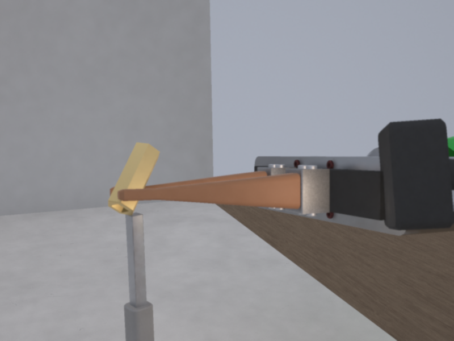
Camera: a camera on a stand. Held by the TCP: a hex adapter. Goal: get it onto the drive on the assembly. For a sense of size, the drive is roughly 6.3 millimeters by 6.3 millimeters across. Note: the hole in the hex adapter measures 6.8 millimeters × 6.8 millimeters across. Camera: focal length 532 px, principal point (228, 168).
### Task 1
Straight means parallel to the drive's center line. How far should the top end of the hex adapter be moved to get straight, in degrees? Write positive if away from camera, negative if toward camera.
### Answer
-35°
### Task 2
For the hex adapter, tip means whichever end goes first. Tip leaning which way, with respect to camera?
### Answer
Toward the camera.
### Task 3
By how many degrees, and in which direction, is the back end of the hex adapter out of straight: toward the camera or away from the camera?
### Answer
35°, away from the camera
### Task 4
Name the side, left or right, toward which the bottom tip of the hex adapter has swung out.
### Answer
left
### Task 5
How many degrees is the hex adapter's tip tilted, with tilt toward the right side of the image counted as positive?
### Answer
-26°
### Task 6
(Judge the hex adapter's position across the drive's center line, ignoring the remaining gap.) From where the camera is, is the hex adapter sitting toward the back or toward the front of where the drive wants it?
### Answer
front
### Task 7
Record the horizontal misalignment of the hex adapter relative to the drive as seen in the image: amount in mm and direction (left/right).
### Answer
6 mm left
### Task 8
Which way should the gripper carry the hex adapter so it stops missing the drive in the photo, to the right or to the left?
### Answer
It should carry it to the right.
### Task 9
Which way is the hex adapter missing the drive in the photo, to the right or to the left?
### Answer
It's missing it to the left.
